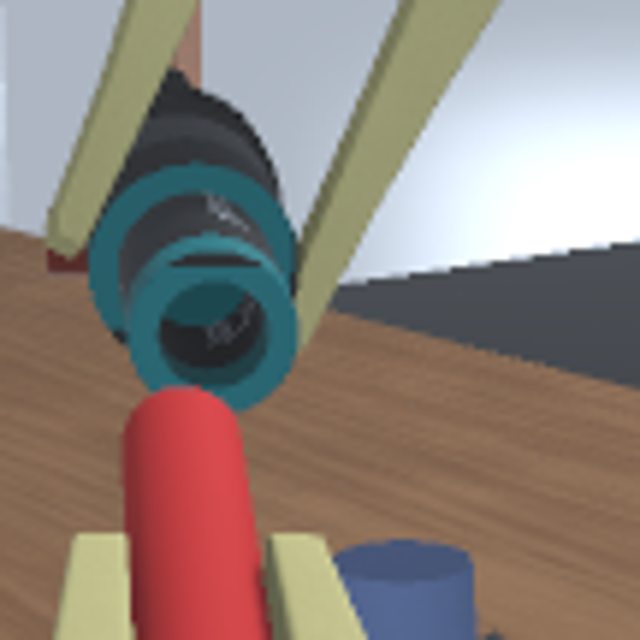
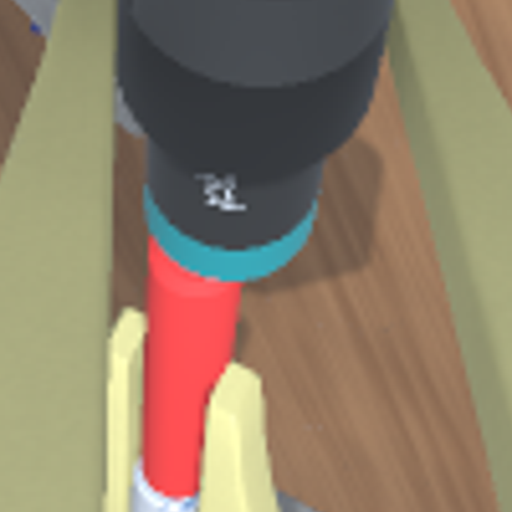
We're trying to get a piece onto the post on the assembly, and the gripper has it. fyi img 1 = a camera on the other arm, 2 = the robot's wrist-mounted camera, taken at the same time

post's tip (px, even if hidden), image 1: (180, 437)
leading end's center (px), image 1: (214, 335)
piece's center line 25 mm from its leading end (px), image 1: (194, 268)
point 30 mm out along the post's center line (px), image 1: (169, 317)
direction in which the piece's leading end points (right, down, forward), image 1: [0.08, 0.19, -0.98]
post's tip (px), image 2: (197, 245)
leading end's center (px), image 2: (229, 202)
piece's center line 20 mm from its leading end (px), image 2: (243, 89)
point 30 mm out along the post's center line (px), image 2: (209, 114)
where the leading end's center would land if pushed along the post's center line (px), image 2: (220, 280)
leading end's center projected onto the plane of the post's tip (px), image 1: (225, 414)

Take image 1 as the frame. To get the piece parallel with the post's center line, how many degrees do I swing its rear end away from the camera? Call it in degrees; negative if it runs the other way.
-4

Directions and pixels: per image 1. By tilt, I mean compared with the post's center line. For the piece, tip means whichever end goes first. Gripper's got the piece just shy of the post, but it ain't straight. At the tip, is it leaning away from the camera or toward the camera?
Toward

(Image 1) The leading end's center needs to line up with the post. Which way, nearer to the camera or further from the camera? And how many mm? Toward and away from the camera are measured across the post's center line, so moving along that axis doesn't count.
1.6 mm further

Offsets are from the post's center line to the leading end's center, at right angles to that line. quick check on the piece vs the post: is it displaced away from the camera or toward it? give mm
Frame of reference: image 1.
toward the camera, 1.6 mm

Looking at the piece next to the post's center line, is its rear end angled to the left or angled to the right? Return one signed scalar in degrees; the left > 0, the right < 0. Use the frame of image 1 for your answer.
2
